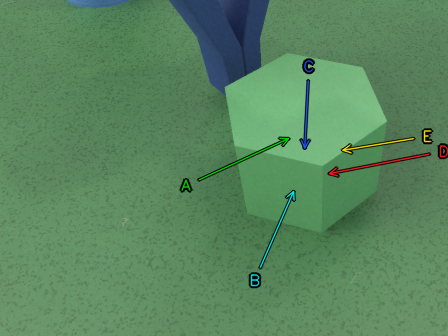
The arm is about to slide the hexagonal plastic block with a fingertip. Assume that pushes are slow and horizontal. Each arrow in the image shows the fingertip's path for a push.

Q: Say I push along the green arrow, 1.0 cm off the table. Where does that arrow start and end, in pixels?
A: From [198, 179] to [288, 138]

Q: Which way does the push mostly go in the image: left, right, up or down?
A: right

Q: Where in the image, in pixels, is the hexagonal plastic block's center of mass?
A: [304, 141]

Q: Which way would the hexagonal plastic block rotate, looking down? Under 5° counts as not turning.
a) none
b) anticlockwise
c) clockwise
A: c
